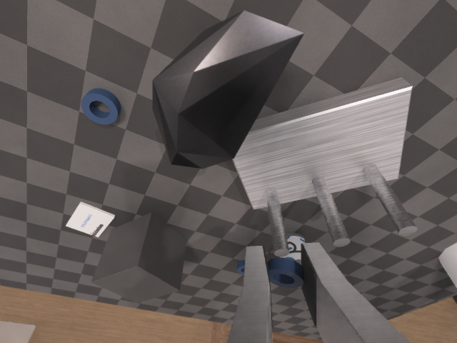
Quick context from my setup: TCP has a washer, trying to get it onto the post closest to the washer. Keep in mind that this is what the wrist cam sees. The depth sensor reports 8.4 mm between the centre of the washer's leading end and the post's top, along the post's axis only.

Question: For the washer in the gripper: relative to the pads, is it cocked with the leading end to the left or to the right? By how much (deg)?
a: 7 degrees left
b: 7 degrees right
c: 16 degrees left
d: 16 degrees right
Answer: d
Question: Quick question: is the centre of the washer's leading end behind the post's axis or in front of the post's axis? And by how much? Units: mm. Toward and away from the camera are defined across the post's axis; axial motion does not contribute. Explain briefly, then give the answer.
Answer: Leading end at (285, 266), post at (281, 252)
Gap along the axis ≈ 8.4 mm
Pushed straight on, it lands at (282, 249)
Its miss has a component of 3.1 px toward the viewer
Scale that way ≈ 1.1 px/mm
Offset = 3.1 / 1.1 = 2.8 mm
Answer: in front, 2.8 mm
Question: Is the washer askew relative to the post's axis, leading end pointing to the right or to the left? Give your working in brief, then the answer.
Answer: Leading end at (285, 266)
10 mm back along its center line: (282, 289)
If it were straight, that would be at (289, 289)
The difference has a component of 6.8 px to the left
At about 2.43 px/mm, that's 6.8 / 2.43 = 2.8 mm
Its rear end leans asin(2.8 / 10) = 16° that way, so its leading end points to the right
Answer: right
